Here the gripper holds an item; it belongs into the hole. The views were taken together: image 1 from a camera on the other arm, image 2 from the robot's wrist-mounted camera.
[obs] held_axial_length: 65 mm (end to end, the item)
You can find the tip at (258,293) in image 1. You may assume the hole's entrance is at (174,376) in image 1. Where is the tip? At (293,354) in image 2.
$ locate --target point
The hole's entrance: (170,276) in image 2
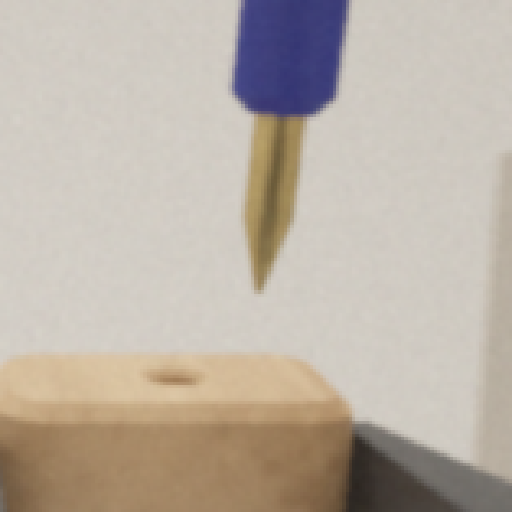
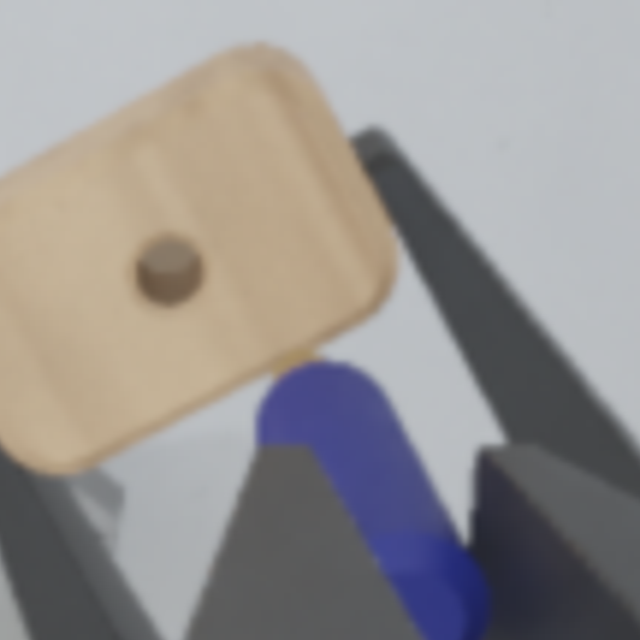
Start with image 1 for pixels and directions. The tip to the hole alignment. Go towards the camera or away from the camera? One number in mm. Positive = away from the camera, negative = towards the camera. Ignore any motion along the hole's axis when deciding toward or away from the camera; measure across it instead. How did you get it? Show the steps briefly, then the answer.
Image 1: tip at (258,293), hole at (174,376)
Image 2: tip at (293,354), hole at (170,276)
Let g be the gap along the axis, d the offset away from image 1's camera, and s the offset to the right in image 1
s ≈ 9.0 mm
In image 1 it looks 9.8 mm out along the axis: 0.97 g + 0.25 d - 0.01 s = 9.8
In image 2 it looks 7.8 mm out along the axis: 0.24 g - 0.94 d - 0.22 s = 7.8
Solving: g = 12.1 mm, d = -7.3 mm
Answer: 7.3

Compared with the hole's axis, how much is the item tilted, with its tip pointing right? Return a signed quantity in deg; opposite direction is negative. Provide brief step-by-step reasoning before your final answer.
Tip at (258,293)
20 mm back along its center line: (281,112)
If it were straight, that would be at (271,112)
The difference has a component of 9.3 px right
At about 9.44 px/mm, that's 9.3 / 9.44 = 1.0 mm
Its tail end leans asin(1.0 / 20) = 3° that way, so its tip points left
Answer: -3

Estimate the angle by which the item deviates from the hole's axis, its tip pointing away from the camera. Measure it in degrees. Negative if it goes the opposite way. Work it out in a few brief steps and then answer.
If it were straight, the item would be seen about 79° from end-on
It's seen about 78° from end-on
Its tail end leans 79 - 78 = 1° towards the camera, so its tip points away from the camera
Answer: 1

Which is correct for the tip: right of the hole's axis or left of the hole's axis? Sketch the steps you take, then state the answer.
Tip at (258,293), hole at (174,376)
Gap along the axis ≈ 12.0 mm
Pushed straight in, it lands at (250,395)
Its miss has a component of 77.0 px right
Scale that way ≈ 8.53 px/mm
Offset = 77.0 / 8.53 = 9.0 mm
Answer: Right

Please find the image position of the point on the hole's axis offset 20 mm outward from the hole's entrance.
(183,211)

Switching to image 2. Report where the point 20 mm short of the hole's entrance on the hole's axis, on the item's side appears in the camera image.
(174,333)

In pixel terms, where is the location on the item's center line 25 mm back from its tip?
(329,439)

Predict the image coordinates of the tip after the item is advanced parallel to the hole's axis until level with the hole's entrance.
(285,319)
